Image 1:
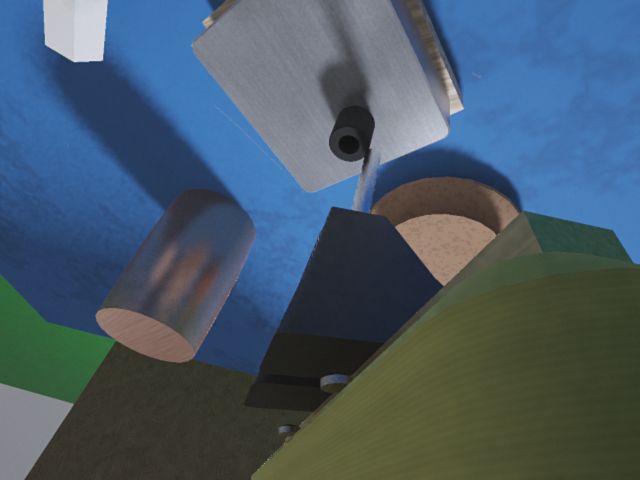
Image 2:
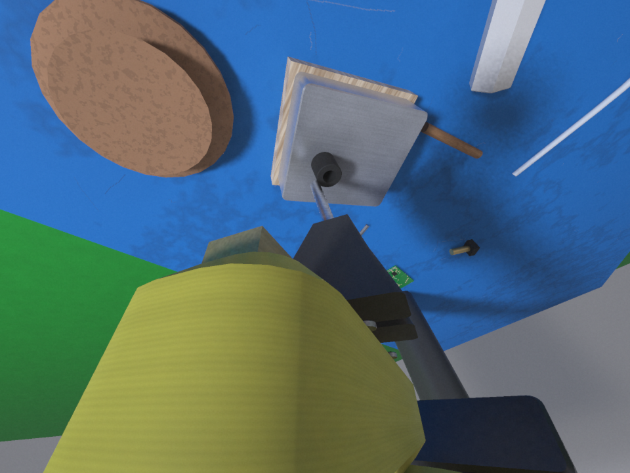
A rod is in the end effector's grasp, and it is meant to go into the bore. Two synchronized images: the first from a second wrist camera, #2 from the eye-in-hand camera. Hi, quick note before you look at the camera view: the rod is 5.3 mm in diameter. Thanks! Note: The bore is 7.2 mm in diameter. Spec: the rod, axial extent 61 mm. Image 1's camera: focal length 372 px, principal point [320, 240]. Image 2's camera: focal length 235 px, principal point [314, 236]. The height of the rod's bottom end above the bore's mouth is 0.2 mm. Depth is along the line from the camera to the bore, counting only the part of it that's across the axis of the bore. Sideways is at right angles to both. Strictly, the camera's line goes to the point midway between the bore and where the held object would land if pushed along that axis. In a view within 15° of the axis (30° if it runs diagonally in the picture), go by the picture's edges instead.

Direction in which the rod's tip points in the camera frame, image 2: [-0.21, -0.71, 0.67]
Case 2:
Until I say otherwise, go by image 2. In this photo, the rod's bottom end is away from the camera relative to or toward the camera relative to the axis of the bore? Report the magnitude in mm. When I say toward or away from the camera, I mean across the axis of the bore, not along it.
Away, 0.4 mm
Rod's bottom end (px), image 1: [373, 154]
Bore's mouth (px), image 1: [348, 144]
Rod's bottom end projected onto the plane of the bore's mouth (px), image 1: [373, 154]
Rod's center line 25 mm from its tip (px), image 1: [361, 204]
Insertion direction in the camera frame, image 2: [-0.23, -0.71, 0.67]
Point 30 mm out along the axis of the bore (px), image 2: [347, 213]
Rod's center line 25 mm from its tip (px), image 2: [326, 214]
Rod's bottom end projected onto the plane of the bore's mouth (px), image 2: [314, 184]
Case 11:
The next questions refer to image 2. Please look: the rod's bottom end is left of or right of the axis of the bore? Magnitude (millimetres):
Left, 8.6 mm
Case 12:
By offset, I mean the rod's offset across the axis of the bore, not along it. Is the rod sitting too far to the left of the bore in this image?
Yes
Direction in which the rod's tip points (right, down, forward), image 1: [0.22, -0.73, 0.65]
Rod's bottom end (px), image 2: [314, 184]
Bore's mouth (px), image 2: [329, 176]
